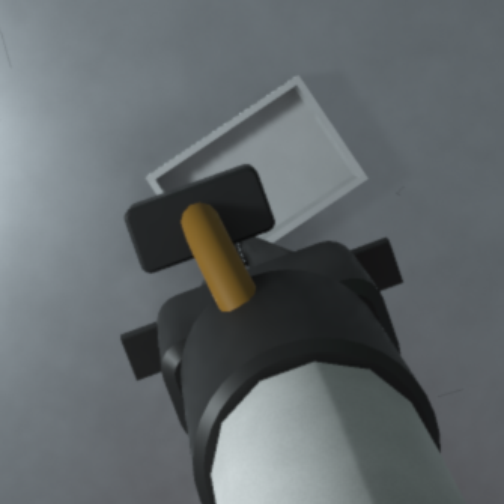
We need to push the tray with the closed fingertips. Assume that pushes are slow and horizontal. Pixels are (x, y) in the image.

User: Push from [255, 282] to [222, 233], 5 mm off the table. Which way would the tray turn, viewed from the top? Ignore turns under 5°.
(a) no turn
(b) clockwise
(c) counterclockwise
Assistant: b
